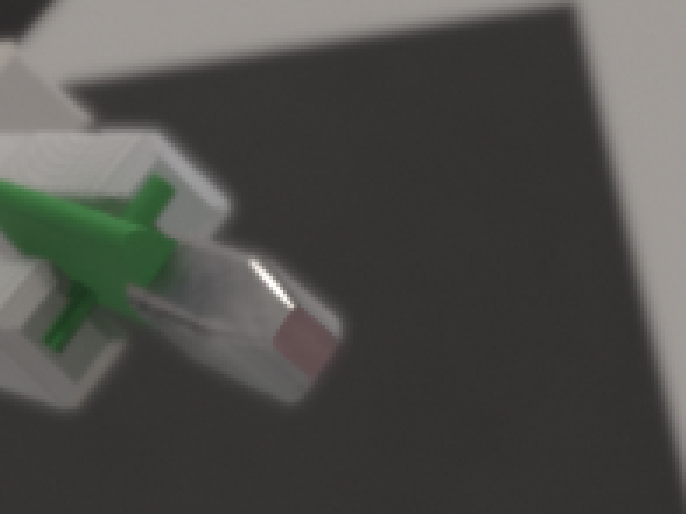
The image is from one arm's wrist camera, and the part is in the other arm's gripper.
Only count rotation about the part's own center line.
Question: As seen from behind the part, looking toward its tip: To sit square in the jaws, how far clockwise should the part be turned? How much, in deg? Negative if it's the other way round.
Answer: -4
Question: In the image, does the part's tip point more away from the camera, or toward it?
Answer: toward
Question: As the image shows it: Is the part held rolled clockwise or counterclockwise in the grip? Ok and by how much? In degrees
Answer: counterclockwise, 4°
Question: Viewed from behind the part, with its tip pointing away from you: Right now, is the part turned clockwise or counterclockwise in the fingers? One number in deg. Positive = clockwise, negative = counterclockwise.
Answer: 4
